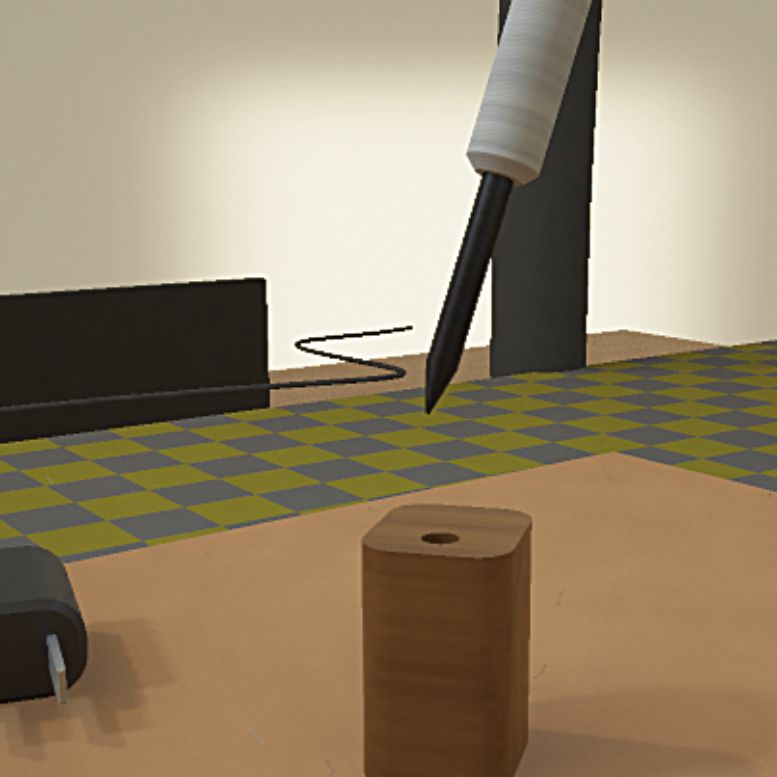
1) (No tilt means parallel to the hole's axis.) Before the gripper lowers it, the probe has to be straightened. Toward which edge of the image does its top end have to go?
Left

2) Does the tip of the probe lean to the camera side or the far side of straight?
It leans to the camera side, by 13°.

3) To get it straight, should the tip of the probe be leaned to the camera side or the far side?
Lean it 13° to the far side.

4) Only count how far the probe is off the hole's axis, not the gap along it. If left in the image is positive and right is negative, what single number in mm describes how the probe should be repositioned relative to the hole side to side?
-2 mm

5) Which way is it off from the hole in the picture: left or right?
Left
